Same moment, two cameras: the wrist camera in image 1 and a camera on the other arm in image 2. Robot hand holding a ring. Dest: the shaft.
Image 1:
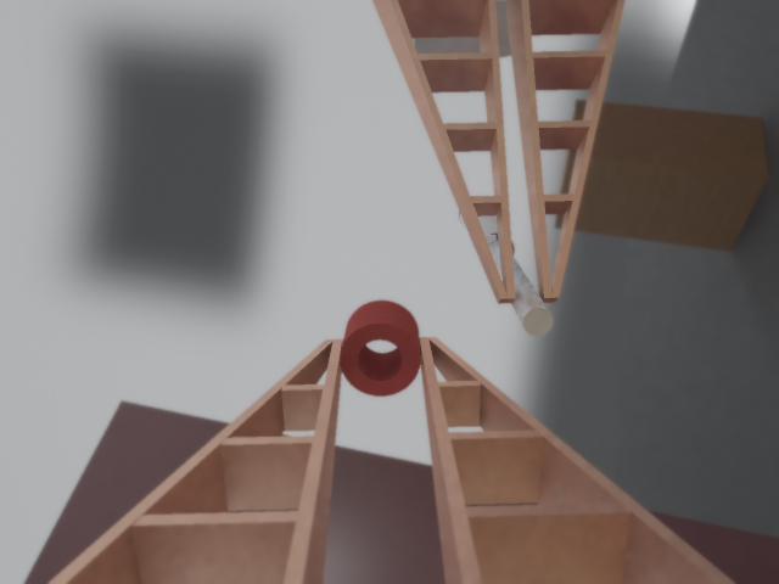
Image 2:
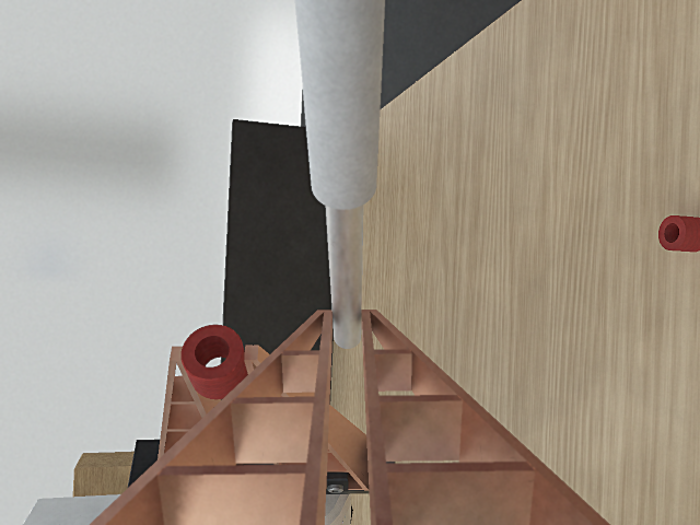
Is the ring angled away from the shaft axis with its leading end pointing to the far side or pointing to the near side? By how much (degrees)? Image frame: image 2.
1 degree to the near side
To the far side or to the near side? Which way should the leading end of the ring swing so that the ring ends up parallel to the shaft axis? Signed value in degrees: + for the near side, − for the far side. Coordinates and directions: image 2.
-1
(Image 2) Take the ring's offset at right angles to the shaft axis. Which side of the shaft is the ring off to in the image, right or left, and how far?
Left, 31.7 mm
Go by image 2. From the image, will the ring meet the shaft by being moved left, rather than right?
No
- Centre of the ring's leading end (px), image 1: (382, 334)
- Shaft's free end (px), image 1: (538, 322)
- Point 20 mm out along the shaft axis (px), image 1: (562, 363)
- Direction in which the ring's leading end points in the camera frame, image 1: [0.02, -0.34, 0.94]
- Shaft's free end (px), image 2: (347, 336)
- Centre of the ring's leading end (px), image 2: (211, 351)
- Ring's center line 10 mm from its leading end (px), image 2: (218, 368)
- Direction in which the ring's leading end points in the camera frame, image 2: [0.03, -0.56, -0.83]
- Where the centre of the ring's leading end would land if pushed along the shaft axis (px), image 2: (207, 340)
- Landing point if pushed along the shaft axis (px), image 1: (382, 323)
